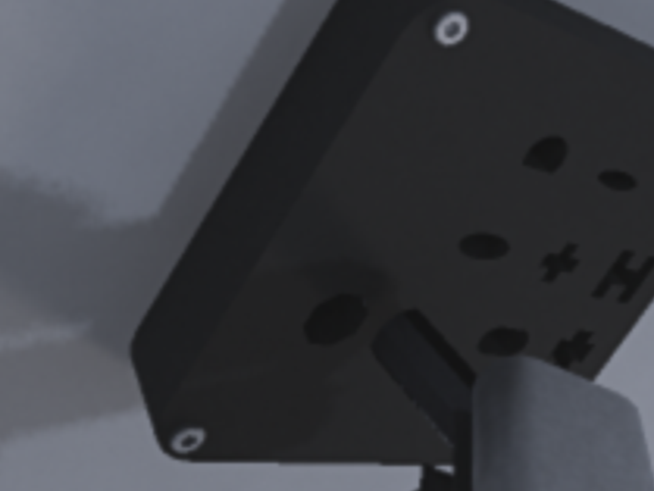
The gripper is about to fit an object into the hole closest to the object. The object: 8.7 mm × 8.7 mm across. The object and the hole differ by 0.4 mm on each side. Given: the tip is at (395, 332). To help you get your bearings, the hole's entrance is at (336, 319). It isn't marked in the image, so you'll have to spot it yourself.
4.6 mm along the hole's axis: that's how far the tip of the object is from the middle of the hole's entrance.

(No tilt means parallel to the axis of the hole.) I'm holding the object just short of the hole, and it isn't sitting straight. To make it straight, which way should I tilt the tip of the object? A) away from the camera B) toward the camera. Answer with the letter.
A
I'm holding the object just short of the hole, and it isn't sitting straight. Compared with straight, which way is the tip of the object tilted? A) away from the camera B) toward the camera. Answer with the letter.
B
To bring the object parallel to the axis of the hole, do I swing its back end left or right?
left
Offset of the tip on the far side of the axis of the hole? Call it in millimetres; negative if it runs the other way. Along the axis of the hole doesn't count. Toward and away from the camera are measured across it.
4
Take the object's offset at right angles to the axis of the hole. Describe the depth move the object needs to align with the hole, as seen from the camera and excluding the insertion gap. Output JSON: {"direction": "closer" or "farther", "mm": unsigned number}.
{"direction": "closer", "mm": 4}
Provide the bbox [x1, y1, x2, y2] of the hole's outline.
[303, 293, 367, 345]
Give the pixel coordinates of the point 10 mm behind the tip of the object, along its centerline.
(437, 380)
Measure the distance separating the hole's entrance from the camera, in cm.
15.8 cm
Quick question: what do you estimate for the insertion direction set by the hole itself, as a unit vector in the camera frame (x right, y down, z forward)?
[-0.49, -0.51, 0.71]
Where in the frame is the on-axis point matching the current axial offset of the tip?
(347, 341)
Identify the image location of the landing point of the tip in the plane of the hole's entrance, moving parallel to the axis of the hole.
(383, 310)
